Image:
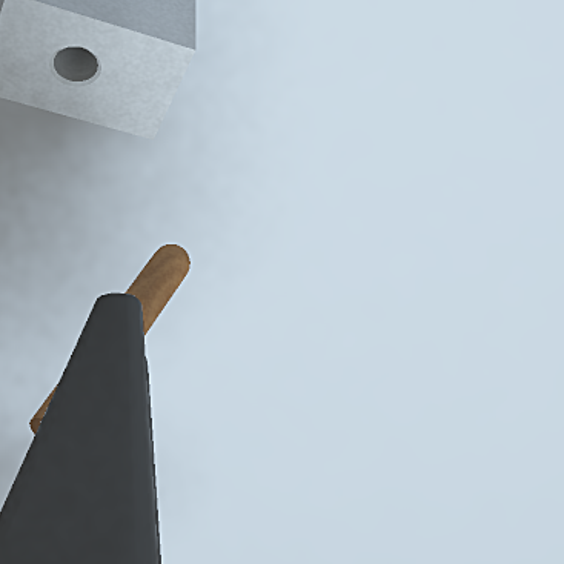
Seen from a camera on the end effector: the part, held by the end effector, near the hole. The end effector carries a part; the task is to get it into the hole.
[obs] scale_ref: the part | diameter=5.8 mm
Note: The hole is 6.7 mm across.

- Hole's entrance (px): [75, 66]
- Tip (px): [179, 250]
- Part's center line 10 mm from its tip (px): [146, 297]
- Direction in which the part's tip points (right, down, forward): [0.42, -0.52, 0.74]
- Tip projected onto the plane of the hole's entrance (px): [181, 174]
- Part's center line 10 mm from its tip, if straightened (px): [178, 304]

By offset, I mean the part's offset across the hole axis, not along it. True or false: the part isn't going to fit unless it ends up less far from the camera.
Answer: True

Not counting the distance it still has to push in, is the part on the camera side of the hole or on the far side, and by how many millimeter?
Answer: On the far side, 20.6 mm.

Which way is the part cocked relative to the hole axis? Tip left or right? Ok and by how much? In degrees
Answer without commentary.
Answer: Right, 27.3°
